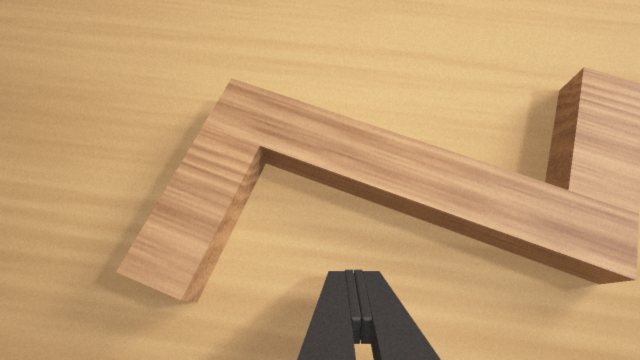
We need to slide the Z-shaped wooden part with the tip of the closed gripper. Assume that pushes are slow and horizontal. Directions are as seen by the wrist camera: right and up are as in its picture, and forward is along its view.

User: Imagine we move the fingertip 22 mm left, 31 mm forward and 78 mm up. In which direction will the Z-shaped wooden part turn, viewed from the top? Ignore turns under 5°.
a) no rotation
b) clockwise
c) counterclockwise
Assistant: b

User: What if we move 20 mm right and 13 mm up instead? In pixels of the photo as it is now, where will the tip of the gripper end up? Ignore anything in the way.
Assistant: (423, 236)
